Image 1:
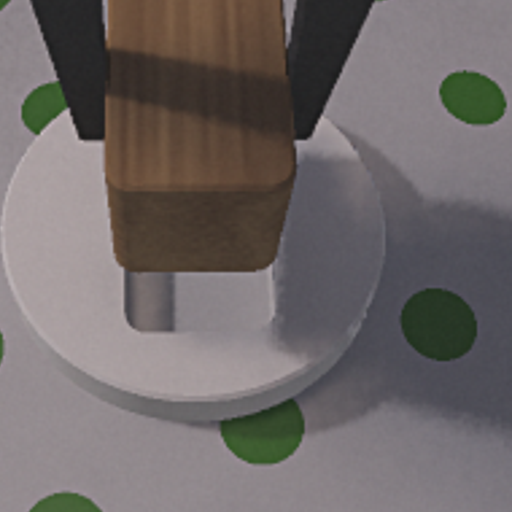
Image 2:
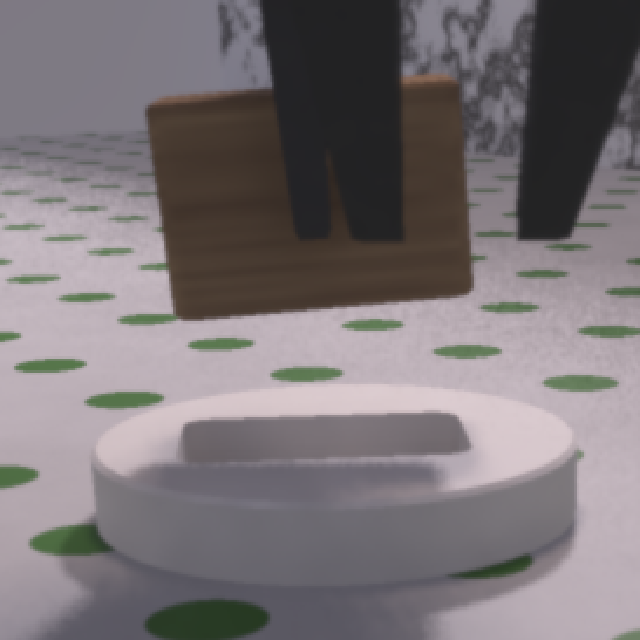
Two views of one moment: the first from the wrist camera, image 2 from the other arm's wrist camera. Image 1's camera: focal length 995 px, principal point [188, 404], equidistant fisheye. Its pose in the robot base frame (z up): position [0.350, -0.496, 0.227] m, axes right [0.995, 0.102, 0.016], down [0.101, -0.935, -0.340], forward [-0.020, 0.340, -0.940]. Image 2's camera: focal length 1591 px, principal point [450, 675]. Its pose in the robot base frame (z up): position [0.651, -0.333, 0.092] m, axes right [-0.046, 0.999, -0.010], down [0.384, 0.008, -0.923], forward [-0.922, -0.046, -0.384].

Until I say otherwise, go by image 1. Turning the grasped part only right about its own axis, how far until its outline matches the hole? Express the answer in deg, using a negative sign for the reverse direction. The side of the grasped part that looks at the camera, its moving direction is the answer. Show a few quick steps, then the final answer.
Across its lower end, its midline runs from [118, 160] to [267, 159]
Matched to the hole, that would run from [118, 161] to [267, 157]
So it's rolled about 1° left
Answer: 1
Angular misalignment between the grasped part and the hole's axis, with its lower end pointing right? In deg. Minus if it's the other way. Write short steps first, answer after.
Lower end at [193, 159]
30 mm back along its center line: [196, 82]
If it were straight, that would be at [196, 74]
The difference has a component of 1.1 px right
At about 5.13 px/mm, that's 1.1 / 5.13 = 0.2 mm
Its upper end leans asin(0.2 / 30) = 0° that way
Answer: 0
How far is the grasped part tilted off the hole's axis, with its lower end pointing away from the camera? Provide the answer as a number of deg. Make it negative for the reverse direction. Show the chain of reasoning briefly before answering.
If it were straight, the grasped part would be seen about 34° from end-on
It's seen about 30° from end-on
Its upper end leans 34 - 30 = 4° toward the camera, so its lower end points away from the camera
Answer: 4
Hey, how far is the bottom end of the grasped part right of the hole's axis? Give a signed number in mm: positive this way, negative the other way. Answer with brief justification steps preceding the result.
Lower end at [193, 159], hole at [195, 226]
Gap along the axis ≈ 27.4 mm
Pushed straight in, it lands at [190, 221]
Its miss has a component of 4.8 px left
Scale that way ≈ 4.08 px/mm
Offset = 4.8 / 4.08 = 1.2 mm
Answer: -1.2
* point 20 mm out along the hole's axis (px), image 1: [197, 182]
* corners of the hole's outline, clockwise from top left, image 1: [121, 134], [259, 130], [277, 329], [124, 334]
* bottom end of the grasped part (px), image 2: [324, 294]
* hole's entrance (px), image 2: [323, 436]
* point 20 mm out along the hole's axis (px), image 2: [319, 334]
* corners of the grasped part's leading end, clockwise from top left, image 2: [190, 293], [457, 269], [471, 296], [177, 322]
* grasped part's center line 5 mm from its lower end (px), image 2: [321, 268]
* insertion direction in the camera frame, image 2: [0.01, 0.92, 0.38]
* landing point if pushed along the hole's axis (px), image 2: [330, 434]
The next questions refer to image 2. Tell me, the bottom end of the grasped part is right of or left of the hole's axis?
right
